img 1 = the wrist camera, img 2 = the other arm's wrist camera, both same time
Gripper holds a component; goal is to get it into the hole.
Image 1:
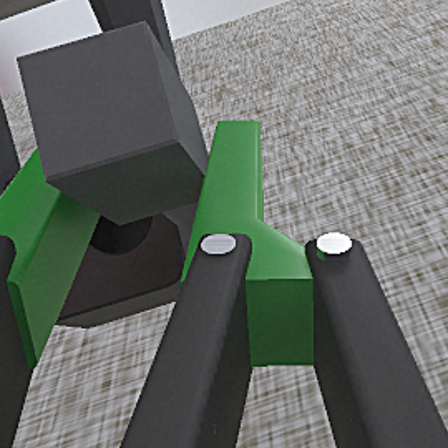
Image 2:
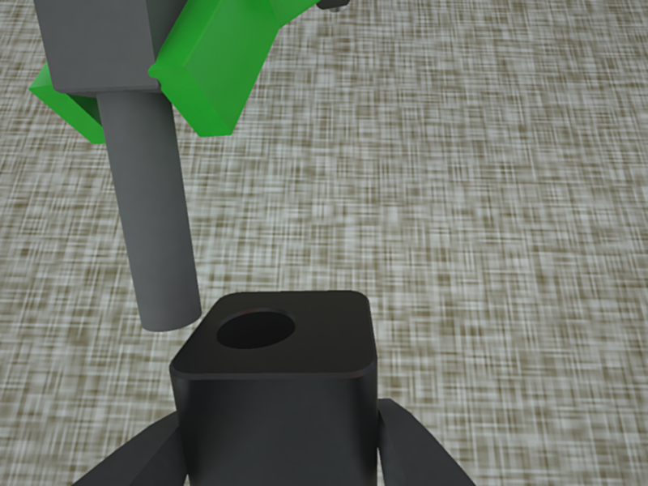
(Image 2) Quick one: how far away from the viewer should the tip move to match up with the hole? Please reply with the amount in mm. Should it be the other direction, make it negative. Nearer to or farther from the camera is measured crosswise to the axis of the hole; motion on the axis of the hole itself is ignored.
-11.2

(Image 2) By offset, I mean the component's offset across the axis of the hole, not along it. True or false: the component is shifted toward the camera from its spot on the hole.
False

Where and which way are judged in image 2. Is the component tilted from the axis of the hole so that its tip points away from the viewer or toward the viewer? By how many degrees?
0°

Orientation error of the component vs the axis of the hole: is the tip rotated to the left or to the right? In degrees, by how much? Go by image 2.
0°

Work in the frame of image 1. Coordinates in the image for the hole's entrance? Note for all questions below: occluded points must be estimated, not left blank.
(114,217)

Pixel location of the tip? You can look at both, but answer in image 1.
(201,209)

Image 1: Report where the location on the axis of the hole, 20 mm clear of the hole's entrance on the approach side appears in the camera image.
(87,201)

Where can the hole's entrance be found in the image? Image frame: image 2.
(256,326)

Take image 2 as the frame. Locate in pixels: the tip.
(172,317)

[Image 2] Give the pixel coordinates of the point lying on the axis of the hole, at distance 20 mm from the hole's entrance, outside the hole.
(246,234)

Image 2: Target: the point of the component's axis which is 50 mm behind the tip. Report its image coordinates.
(131,74)

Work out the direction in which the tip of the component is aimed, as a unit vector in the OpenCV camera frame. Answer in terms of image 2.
[0.03, 0.96, 0.28]

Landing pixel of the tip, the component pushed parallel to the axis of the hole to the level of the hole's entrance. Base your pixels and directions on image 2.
(172,318)

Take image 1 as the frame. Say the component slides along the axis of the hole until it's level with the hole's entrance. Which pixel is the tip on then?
(201,209)
